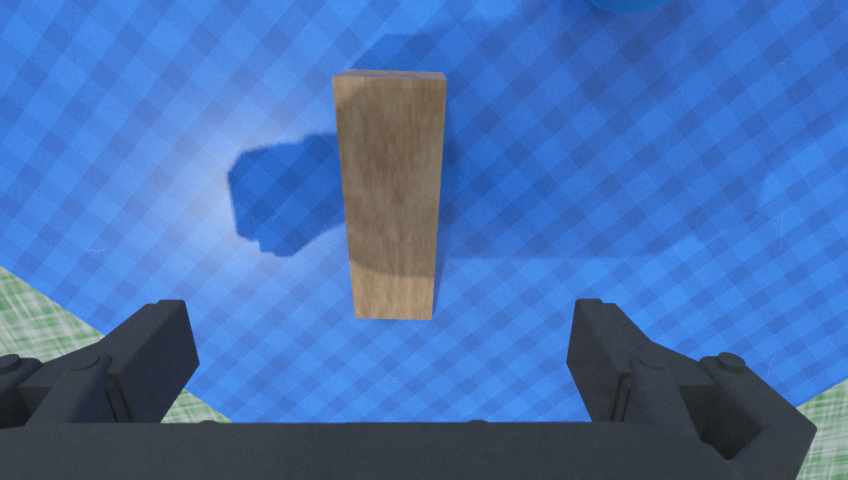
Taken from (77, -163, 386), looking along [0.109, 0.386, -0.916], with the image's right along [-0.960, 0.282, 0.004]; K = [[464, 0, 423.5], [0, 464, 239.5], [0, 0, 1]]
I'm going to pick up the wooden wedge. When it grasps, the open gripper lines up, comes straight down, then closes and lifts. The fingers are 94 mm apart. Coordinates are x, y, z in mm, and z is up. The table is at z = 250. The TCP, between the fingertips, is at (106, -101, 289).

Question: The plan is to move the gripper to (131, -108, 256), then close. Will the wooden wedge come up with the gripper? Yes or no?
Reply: No

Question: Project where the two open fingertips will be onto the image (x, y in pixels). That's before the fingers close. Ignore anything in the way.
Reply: (156, 273) and (455, 273)
